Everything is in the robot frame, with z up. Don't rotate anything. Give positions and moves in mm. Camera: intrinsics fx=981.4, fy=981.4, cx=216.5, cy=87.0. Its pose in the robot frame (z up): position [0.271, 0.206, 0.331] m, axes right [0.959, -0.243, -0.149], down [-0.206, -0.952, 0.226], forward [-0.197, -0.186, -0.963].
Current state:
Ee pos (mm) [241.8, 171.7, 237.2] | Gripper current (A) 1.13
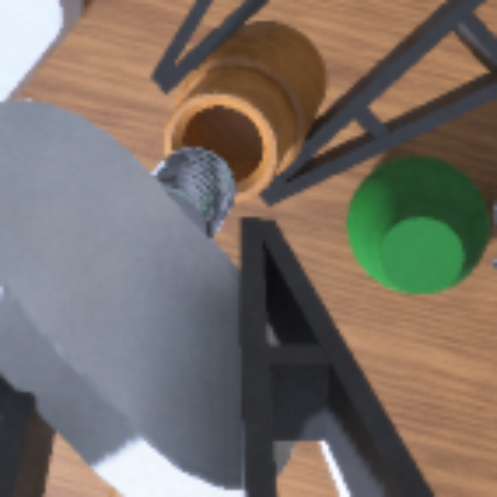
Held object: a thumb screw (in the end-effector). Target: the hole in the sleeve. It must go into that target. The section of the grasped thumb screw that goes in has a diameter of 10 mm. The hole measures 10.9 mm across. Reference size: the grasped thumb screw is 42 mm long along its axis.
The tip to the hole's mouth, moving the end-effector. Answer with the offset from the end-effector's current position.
[1.5, 1.0, -10.7]
